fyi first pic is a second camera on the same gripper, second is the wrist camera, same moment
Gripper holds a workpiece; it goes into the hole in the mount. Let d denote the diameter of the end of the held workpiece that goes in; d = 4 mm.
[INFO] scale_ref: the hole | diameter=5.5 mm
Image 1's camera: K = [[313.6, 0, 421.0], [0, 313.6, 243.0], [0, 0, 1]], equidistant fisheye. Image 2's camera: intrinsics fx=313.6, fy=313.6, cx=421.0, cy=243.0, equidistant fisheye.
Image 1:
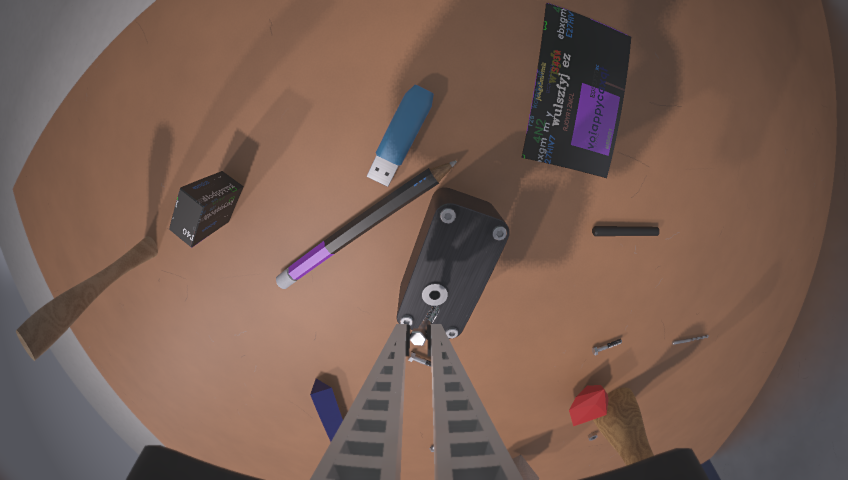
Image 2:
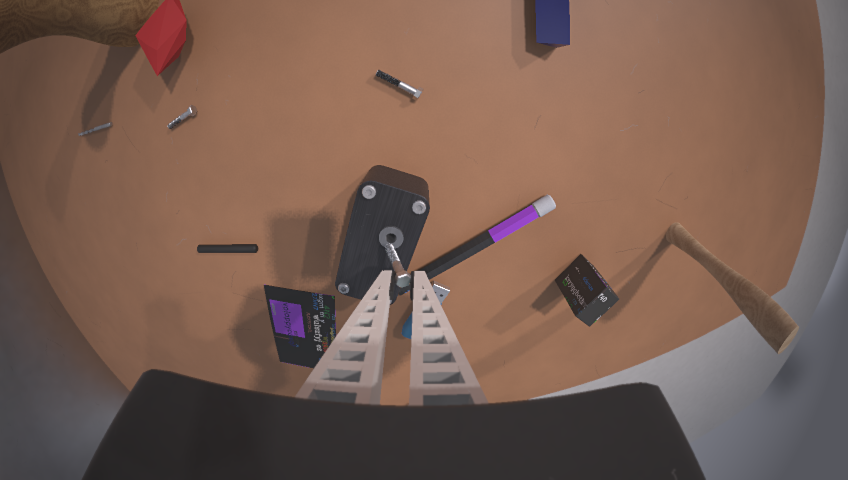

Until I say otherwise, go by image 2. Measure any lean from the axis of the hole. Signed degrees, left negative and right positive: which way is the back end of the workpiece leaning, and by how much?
+19°
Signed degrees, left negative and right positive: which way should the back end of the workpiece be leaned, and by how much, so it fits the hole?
-19°
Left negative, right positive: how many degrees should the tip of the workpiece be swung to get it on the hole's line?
19°
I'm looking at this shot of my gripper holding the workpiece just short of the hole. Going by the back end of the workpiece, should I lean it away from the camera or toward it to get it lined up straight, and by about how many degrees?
Toward the camera, 2°
